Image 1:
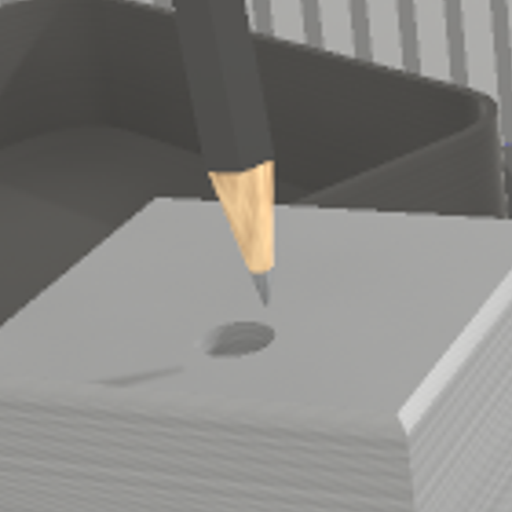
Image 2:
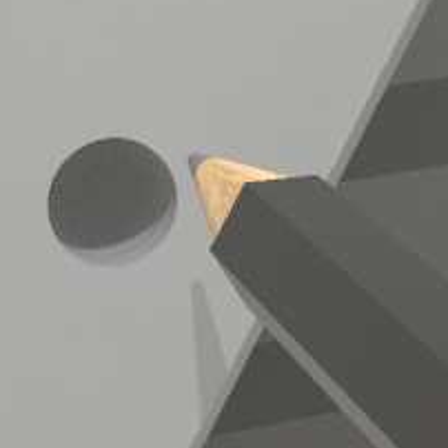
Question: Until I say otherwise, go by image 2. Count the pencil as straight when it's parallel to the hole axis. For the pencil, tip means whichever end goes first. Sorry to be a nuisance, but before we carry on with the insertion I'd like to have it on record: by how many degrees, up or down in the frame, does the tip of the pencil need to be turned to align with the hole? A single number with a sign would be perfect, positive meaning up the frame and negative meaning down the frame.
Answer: -3.4°
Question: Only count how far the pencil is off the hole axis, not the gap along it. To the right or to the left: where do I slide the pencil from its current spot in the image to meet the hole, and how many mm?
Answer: To the left, 4.8 mm
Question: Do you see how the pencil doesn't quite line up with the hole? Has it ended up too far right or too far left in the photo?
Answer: It's ended up too far right.
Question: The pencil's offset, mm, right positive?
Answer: 4.8 mm
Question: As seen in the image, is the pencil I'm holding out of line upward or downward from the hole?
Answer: upward
